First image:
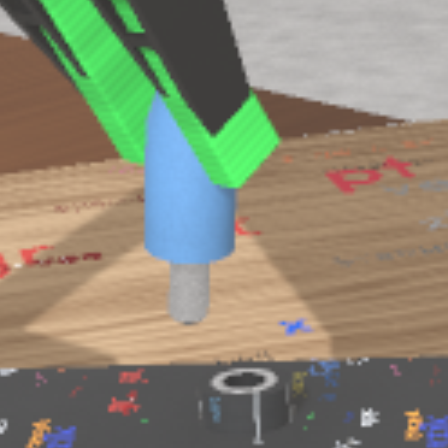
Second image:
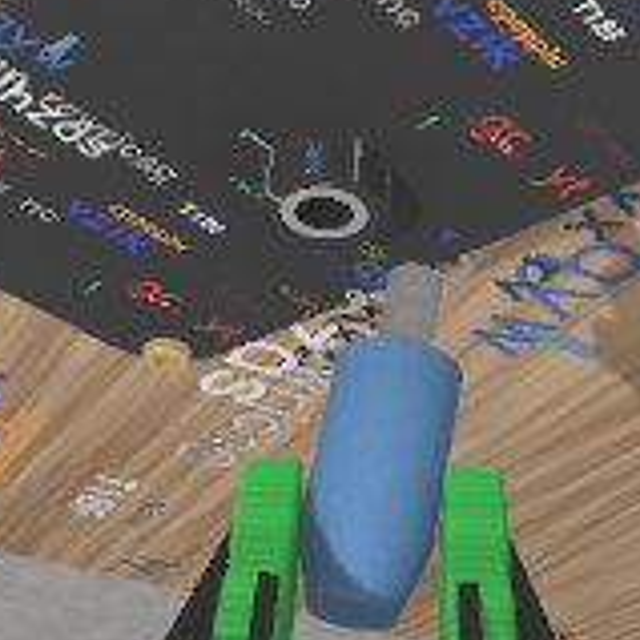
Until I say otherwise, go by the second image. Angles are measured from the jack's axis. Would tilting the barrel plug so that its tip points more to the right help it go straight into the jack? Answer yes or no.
no
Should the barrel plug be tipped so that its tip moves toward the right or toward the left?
Its tip should move toward the left.
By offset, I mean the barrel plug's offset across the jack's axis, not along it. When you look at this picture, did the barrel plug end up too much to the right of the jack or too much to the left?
right
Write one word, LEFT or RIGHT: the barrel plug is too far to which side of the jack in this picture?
RIGHT
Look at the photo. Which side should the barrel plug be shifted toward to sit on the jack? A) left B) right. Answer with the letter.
A
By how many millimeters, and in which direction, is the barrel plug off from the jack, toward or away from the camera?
1.0 mm toward the camera
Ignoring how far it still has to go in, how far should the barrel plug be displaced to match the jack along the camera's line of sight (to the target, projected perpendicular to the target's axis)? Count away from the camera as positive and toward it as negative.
+1.0 mm
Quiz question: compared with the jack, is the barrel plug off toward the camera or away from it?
Toward it
